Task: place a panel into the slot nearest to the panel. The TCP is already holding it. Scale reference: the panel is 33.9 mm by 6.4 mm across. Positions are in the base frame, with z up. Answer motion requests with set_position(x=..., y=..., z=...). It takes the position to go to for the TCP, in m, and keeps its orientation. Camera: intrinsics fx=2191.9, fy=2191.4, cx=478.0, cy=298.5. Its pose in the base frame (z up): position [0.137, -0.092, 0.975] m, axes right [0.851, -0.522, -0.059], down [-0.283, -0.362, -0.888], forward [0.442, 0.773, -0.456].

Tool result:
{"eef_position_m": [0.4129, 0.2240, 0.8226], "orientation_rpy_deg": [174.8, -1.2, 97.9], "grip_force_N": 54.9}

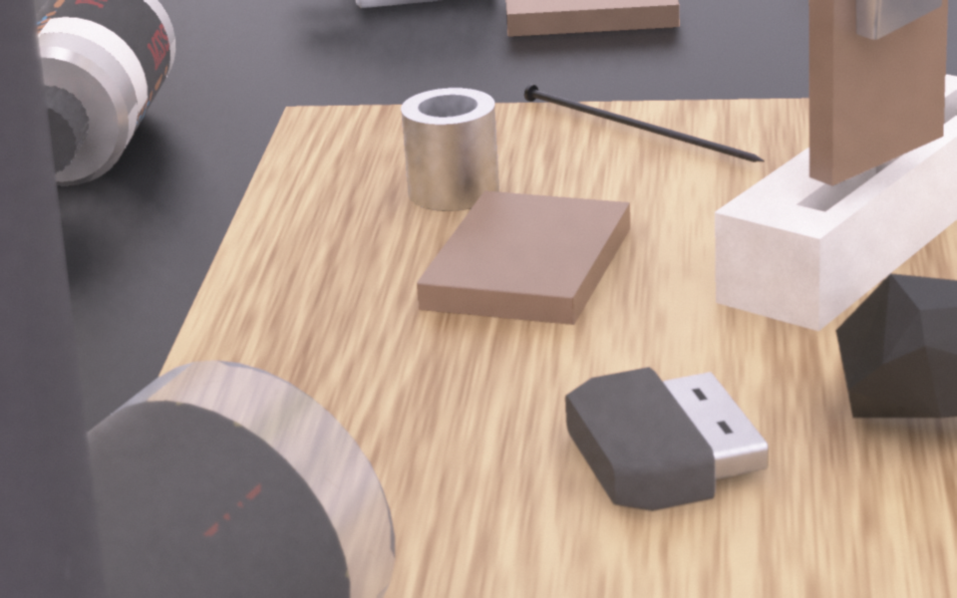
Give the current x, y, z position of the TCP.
[0.4129, 0.2240, 0.8226]

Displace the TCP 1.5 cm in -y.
set_position(x=0.4129, y=0.2090, z=0.8226)
